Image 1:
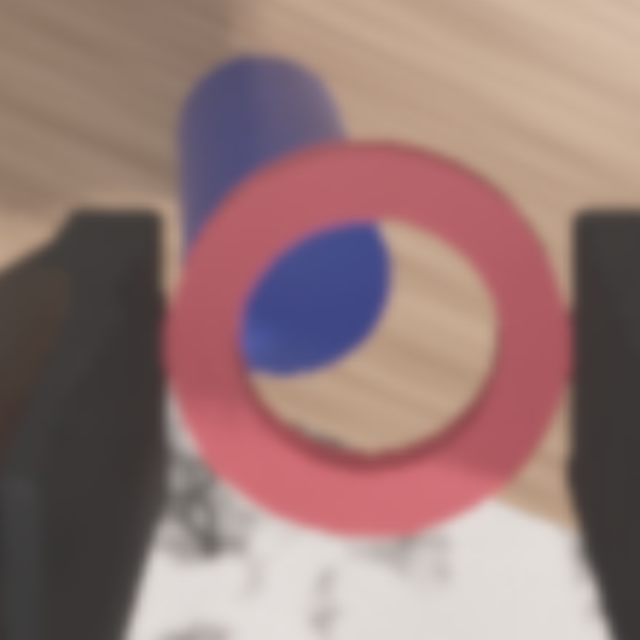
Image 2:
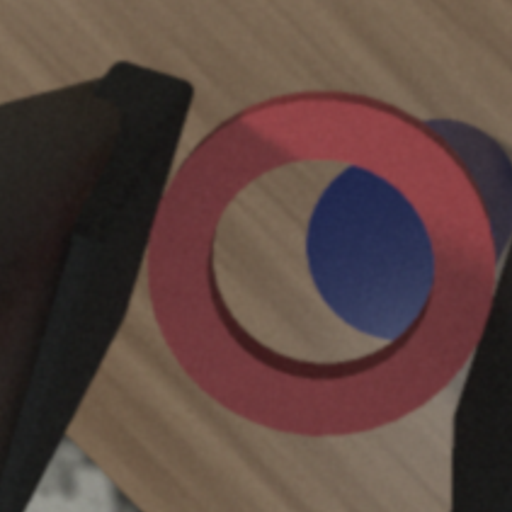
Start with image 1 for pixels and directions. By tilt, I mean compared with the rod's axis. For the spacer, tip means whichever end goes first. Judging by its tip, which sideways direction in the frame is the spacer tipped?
Right

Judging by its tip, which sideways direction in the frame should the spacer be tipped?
Left

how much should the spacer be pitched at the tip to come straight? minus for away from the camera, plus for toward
+7°

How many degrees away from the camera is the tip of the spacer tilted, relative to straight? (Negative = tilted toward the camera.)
7°

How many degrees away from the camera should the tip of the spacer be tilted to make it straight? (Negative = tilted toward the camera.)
-7°

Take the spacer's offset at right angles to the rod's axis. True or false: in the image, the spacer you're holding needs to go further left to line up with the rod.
True

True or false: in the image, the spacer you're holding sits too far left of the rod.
False

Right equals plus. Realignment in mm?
-4.8 mm
